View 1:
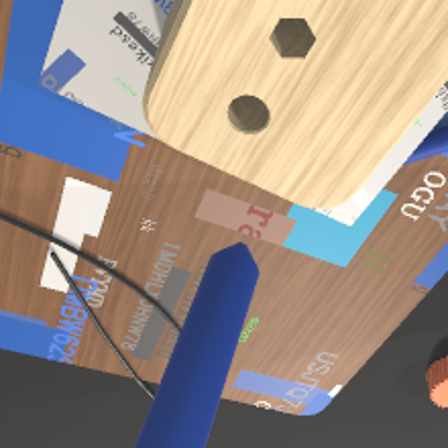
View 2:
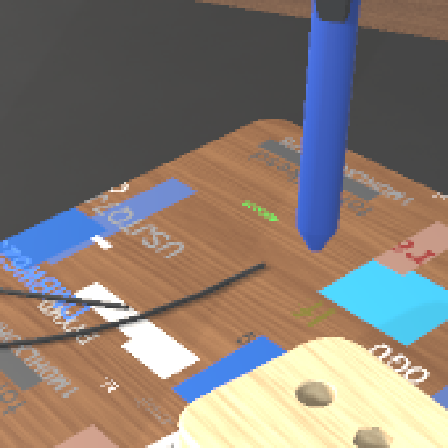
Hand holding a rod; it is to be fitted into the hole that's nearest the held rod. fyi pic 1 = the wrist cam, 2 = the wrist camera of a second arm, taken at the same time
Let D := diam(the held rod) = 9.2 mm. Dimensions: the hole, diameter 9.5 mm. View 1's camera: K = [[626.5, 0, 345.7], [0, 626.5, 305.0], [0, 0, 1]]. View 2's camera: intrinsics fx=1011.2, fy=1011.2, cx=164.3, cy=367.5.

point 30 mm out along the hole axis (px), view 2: x=318, y=297

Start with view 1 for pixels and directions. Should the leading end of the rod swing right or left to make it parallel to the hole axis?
left

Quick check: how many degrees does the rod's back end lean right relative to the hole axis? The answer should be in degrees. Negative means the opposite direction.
-11
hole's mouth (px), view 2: x=316, y=393
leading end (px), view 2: x=315, y=249
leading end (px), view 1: x=241, y=247
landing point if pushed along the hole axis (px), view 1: x=251, y=117
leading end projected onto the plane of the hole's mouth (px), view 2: x=312, y=394
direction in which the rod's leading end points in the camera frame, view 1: [0.13, -0.74, 0.66]
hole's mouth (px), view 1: x=248, y=114
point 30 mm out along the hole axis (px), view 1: x=241, y=197

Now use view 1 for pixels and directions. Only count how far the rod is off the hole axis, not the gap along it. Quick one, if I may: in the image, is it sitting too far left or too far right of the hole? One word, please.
right

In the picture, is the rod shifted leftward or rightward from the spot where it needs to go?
It's shifted rightward.
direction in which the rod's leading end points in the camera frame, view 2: [0.00, 0.85, 0.52]
